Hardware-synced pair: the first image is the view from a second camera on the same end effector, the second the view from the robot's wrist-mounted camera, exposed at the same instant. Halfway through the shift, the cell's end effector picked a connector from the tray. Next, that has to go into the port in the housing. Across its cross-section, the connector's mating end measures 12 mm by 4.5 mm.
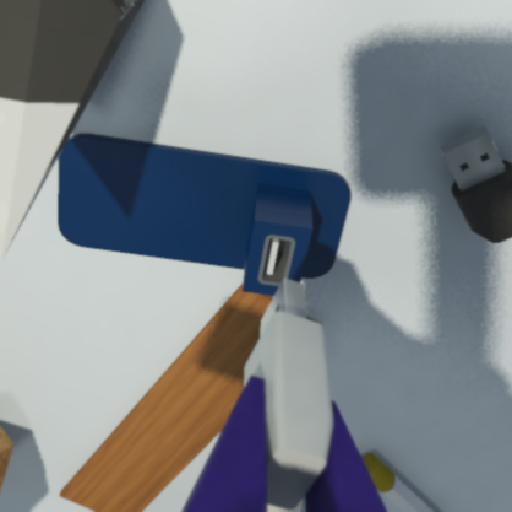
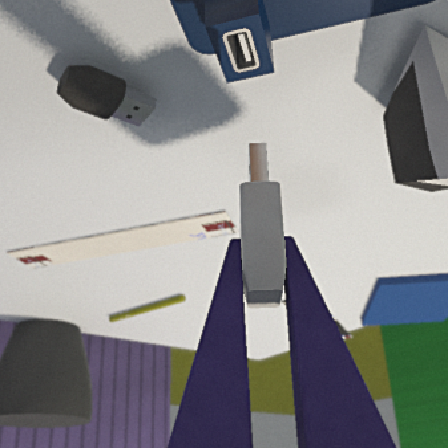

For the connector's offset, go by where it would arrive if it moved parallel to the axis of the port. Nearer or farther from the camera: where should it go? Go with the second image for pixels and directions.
nearer
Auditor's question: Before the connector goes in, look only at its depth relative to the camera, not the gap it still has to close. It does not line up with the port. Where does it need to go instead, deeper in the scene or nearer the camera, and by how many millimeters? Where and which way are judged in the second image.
Nearer the camera, 10 mm
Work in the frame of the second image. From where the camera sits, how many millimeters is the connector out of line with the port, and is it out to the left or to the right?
2 mm, to the right
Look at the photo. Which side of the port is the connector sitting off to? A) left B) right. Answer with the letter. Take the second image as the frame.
B
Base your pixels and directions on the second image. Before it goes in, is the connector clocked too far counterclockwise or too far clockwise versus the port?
clockwise
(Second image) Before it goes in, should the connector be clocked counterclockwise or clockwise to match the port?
counterclockwise
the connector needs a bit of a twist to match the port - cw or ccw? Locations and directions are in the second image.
ccw
